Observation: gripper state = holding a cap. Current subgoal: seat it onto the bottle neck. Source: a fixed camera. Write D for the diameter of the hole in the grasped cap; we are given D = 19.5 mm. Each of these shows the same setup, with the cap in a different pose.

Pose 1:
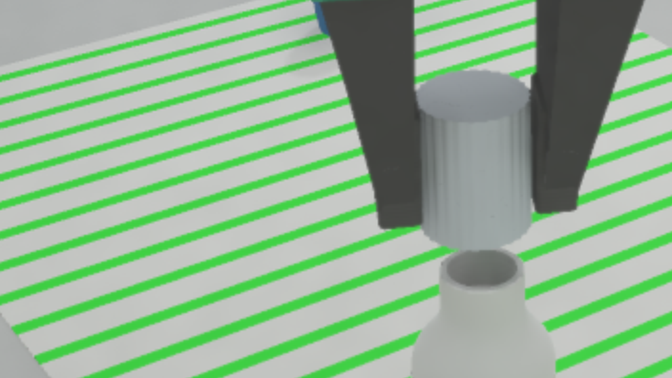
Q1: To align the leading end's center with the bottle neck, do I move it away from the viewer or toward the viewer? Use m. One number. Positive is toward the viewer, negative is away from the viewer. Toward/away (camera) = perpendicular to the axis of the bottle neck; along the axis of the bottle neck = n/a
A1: 0.0050
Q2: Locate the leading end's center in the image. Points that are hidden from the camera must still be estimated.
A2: (476, 221)

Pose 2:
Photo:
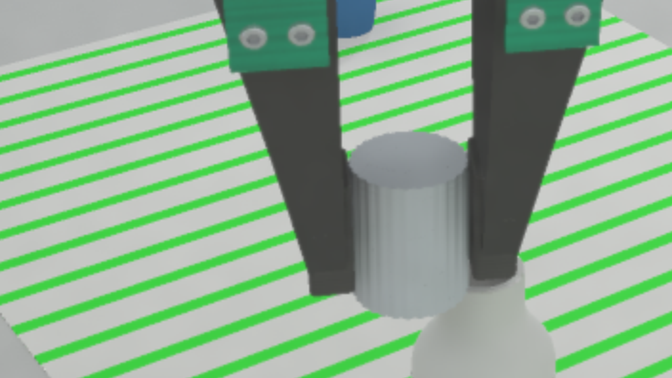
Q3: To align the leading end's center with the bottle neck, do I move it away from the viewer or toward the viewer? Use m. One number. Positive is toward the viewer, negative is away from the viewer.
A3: -0.0093
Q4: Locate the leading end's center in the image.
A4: (410, 286)

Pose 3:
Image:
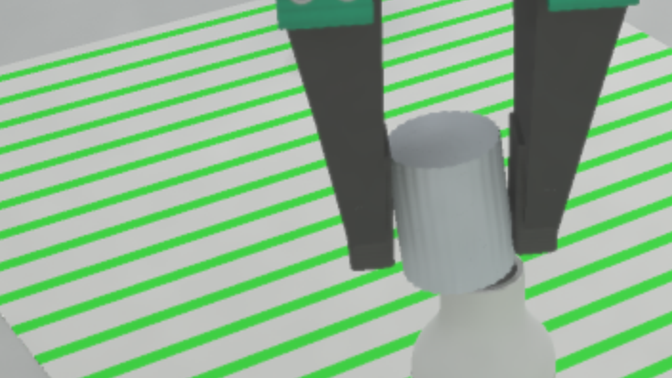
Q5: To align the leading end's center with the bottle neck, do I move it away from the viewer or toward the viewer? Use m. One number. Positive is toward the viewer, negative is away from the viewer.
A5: -0.0007
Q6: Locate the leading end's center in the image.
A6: (459, 262)
